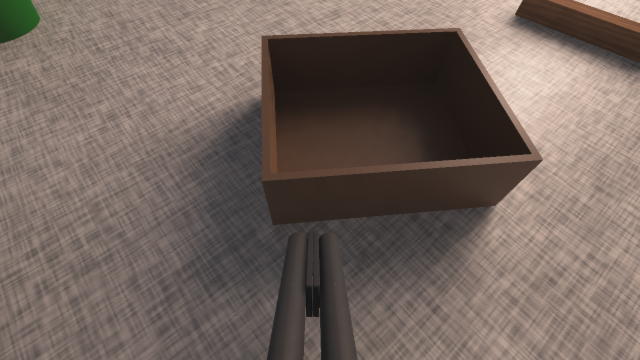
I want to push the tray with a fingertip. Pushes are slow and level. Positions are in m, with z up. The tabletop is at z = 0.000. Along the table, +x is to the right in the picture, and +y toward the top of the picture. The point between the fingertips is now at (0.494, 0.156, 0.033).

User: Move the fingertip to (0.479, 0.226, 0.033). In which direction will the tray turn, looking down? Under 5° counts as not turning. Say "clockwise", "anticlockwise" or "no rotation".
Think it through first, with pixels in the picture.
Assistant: The push goes from (313, 243) to (288, 130).
In the picture, it goes mostly up.
The center of mass is at (372, 125). Projected to the push's height, it's at (376, 108).
The push's line passes left of the center of mass.
Pushing up, left of the center of mass, turns it clockwise.
Answer: clockwise
